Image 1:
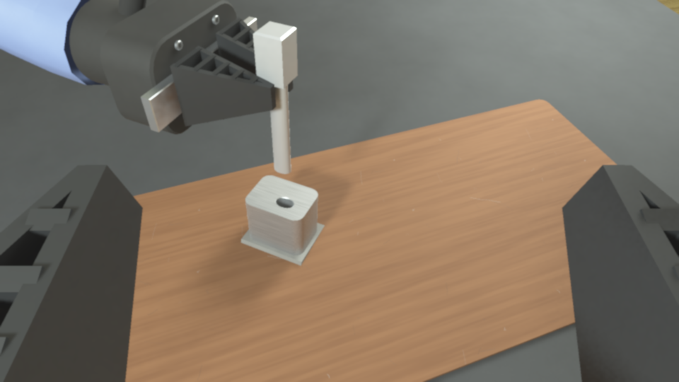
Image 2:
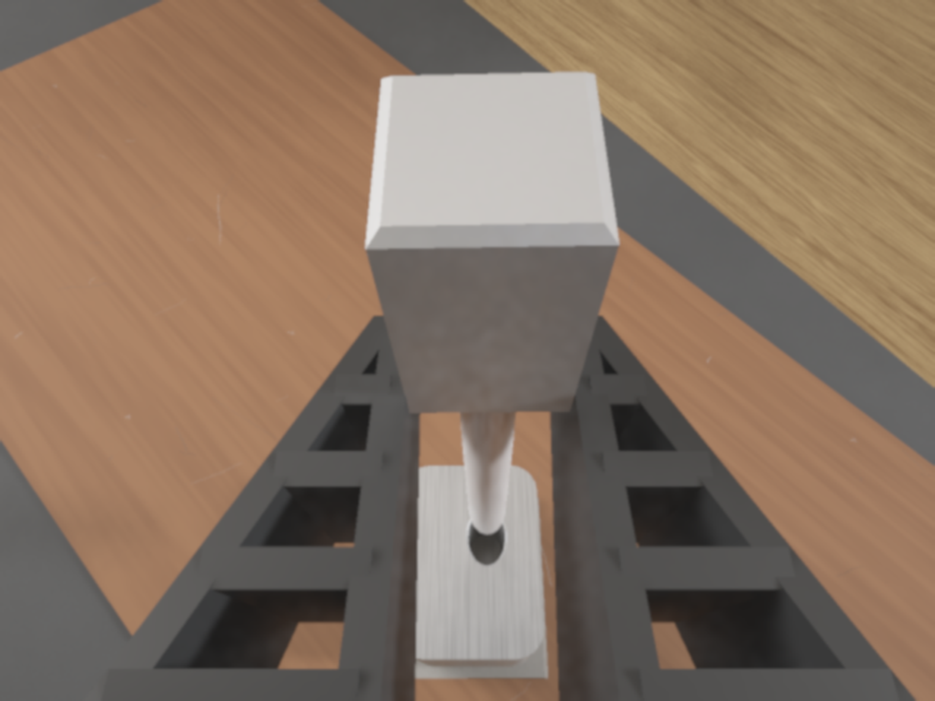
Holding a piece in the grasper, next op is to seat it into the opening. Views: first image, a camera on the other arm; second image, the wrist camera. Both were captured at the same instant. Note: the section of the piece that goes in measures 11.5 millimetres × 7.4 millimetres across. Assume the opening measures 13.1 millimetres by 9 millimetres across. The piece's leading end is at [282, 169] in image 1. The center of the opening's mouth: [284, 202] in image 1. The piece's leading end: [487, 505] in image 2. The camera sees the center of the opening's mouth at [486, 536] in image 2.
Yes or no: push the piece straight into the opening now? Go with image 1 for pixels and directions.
Yes. It's lined up and straight, so push it straight in.
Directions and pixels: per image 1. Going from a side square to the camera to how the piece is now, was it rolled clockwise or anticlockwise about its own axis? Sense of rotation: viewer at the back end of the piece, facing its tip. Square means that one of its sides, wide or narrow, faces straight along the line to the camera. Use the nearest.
clockwise
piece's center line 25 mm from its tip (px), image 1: [280, 138]
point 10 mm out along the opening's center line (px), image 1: [284, 191]
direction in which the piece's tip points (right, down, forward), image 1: [-0.04, 0.73, 0.68]
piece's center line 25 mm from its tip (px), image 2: [487, 464]
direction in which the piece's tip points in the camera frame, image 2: [0.03, 0.48, 0.88]
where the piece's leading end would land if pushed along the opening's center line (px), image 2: [486, 538]
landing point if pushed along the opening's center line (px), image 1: [284, 202]
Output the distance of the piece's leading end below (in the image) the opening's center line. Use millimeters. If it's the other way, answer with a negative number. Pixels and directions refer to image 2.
0.4
